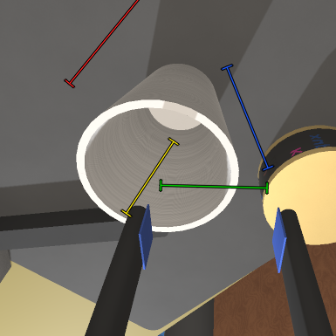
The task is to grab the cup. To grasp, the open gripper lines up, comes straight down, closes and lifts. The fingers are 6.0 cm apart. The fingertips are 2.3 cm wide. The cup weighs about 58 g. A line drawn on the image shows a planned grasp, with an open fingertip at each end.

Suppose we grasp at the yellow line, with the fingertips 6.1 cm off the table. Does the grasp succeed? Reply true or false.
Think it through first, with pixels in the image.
Open fingertips: (126, 213) and (173, 141)
Way in: clear.
The fingers overlap it by 2.6 cm from their tips.
Width at the pads: 0.7 cm
Once gripped, the pads press on it about 10° from head-on.
Weight: about 58 g
Center of mass: (171, 127), 3.3 cm horizontally from the middle of where it's gripped
The pads can hold that.
Answer: true
